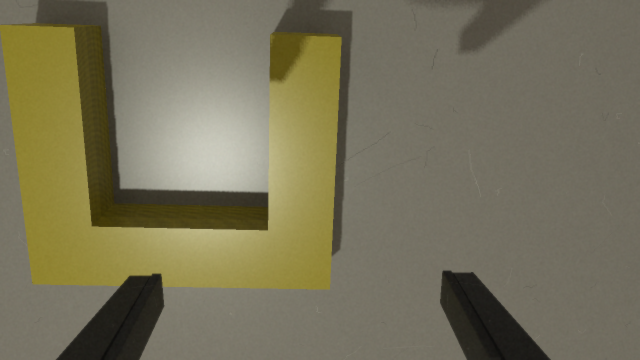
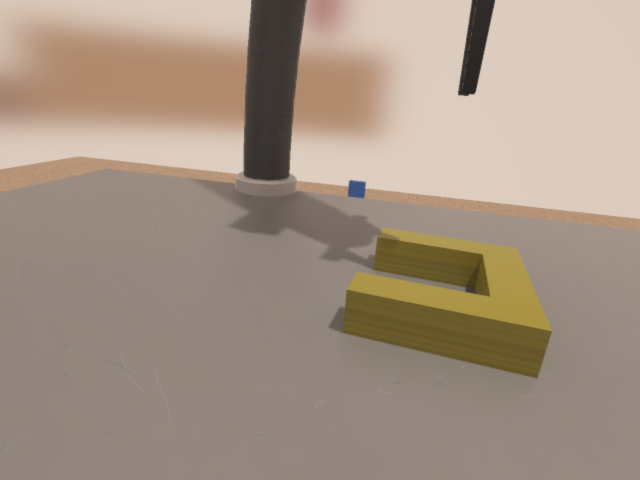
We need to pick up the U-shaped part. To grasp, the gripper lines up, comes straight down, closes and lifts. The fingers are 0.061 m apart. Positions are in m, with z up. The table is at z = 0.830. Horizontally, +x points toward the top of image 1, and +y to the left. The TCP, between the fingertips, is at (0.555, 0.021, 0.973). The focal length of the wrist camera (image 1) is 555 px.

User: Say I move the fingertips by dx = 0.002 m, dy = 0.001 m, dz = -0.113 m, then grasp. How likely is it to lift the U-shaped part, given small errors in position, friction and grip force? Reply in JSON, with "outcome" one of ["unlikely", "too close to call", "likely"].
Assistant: {"outcome": "too close to call"}

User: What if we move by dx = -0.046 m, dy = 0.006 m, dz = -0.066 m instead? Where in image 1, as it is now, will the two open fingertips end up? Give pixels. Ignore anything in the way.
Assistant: (200, 316) and (370, 314)

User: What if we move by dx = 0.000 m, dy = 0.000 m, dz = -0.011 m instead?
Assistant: (174, 266) and (429, 264)

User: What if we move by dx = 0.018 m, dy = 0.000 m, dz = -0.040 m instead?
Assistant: (192, 163) and (410, 162)

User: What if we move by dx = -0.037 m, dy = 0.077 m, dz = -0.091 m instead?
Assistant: (28, 266) and (185, 264)

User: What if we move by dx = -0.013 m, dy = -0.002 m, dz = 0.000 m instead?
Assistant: (175, 339) and (444, 336)
